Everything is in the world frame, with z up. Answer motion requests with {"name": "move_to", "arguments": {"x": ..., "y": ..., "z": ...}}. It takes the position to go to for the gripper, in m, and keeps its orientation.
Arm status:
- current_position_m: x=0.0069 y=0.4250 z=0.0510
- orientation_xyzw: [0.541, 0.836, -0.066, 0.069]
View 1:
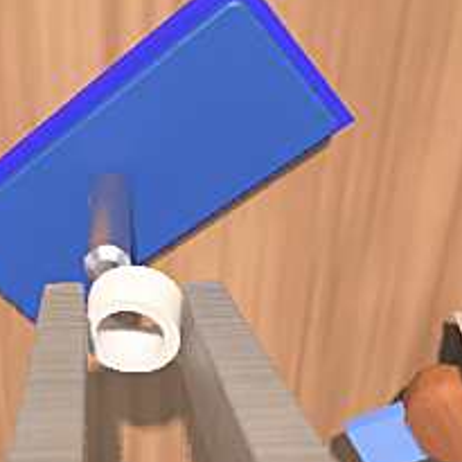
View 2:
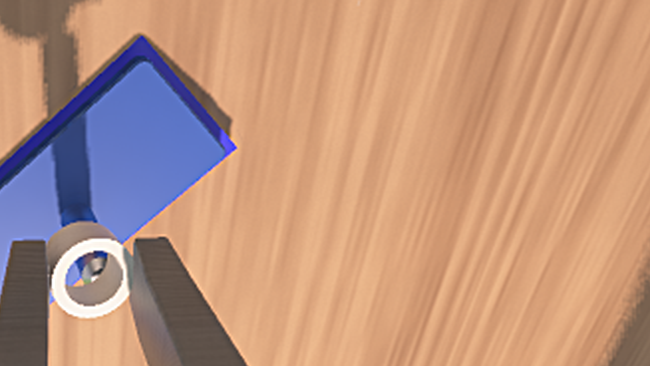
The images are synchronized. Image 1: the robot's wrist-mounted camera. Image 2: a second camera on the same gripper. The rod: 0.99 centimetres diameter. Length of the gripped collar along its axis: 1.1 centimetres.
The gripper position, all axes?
x=0.0069 y=0.4250 z=0.0510
